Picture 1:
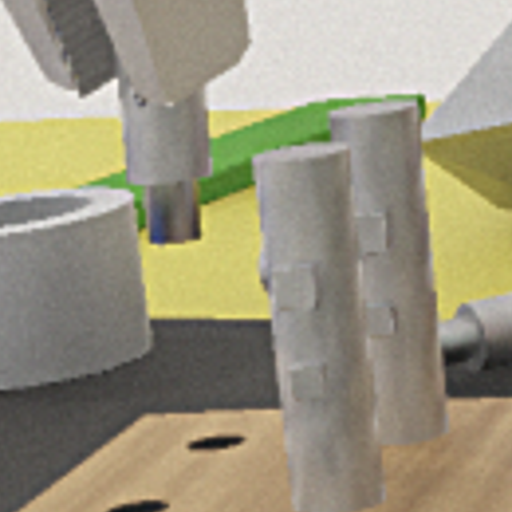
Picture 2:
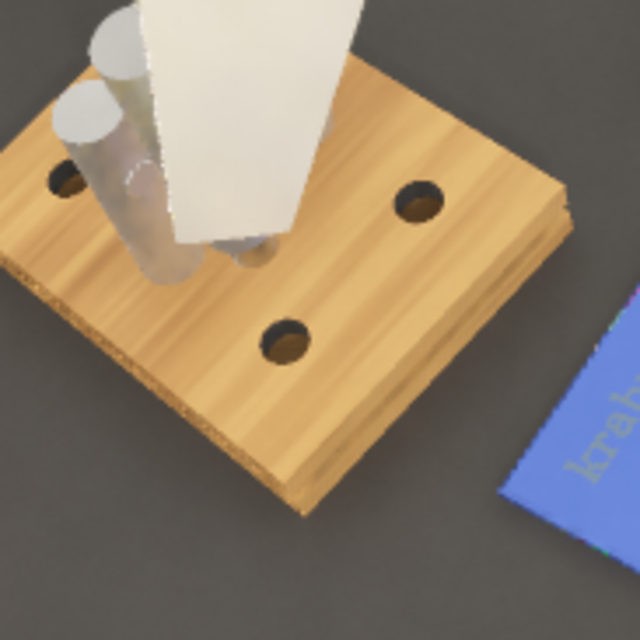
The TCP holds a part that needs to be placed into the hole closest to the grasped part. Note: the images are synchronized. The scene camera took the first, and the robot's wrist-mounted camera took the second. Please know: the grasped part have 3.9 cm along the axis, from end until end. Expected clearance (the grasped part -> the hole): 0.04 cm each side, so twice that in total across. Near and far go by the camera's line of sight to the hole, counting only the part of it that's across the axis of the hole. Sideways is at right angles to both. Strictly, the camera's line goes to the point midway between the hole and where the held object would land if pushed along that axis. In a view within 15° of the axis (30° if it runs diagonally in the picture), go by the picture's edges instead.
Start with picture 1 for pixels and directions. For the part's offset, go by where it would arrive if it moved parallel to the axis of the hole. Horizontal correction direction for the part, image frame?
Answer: right
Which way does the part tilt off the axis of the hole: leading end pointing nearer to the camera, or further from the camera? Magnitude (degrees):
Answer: Nearer, 1°
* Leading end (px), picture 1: x=175, y=240
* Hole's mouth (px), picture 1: x=216, y=443
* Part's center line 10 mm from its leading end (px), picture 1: x=166, y=141
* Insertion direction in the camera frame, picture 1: [0.15, 0.94, 0.32]
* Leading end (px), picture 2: x=255, y=247
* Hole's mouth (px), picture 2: x=285, y=341
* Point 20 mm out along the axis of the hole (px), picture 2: x=243, y=260
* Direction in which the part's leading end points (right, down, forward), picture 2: [0.34, 0.49, 0.80]
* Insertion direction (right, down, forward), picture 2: [0.30, 0.49, 0.82]
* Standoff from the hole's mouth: 22 mm
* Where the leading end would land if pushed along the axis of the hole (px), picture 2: x=300, y=337
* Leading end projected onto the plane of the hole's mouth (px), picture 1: x=201, y=447
